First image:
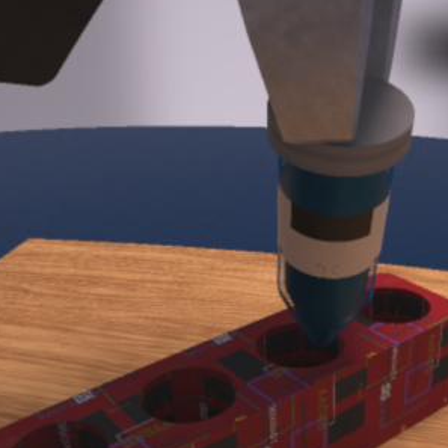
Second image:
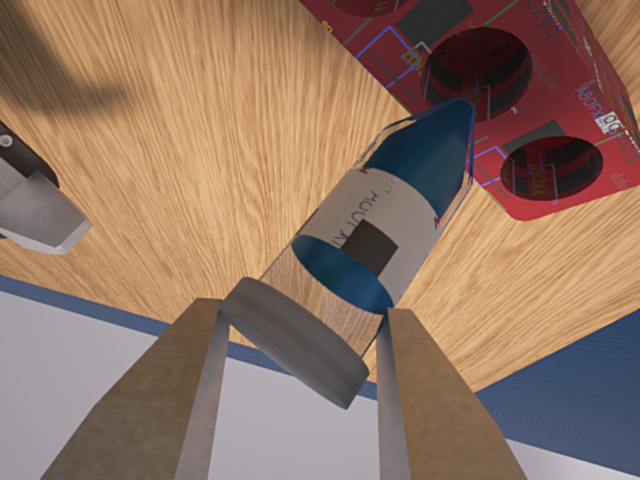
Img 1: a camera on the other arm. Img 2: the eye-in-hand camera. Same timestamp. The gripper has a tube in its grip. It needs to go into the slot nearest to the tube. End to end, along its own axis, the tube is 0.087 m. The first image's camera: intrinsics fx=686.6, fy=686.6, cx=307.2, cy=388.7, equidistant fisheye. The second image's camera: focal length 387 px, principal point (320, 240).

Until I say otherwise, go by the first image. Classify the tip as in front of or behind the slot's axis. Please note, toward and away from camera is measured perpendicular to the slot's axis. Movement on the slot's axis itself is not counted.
In front
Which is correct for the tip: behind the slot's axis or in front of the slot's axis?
In front
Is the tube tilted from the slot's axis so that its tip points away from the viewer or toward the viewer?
Away
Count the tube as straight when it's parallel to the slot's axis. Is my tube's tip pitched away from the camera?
Yes.
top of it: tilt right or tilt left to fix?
left
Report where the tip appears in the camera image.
(320, 338)
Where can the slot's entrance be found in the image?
(300, 344)
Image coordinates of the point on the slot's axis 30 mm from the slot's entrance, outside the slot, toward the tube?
(298, 259)
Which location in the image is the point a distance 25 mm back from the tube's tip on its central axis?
(325, 285)
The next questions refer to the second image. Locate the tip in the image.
(463, 107)
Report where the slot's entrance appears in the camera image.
(473, 80)
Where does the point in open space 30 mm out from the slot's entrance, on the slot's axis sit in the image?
(468, 152)
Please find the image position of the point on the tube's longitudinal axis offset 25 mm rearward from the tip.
(422, 163)
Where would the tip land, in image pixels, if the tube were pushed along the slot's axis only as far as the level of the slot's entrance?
(463, 100)
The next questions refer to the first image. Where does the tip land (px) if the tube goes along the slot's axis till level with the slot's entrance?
(320, 346)
